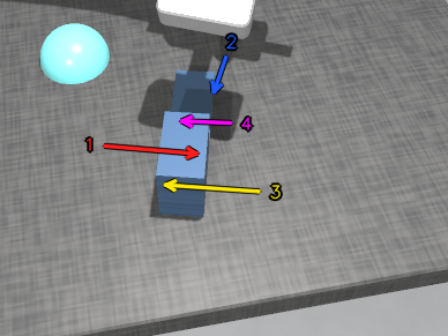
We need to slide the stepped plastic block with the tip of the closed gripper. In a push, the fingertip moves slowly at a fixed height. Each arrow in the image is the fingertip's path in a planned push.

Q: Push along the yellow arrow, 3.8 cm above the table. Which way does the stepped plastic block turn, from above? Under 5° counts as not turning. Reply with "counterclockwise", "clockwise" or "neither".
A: clockwise
